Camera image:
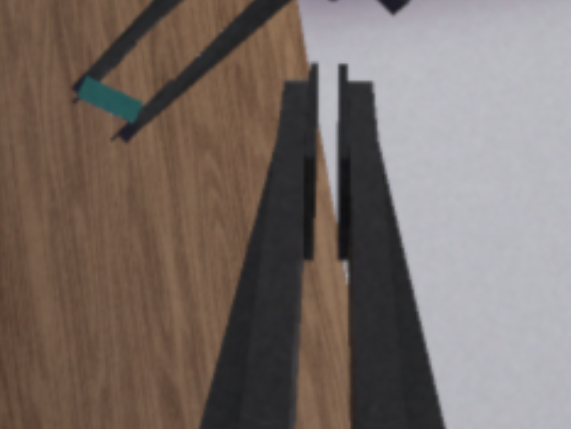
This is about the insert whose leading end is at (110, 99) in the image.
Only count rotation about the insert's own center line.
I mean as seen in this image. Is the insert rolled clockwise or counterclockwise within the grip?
Counterclockwise
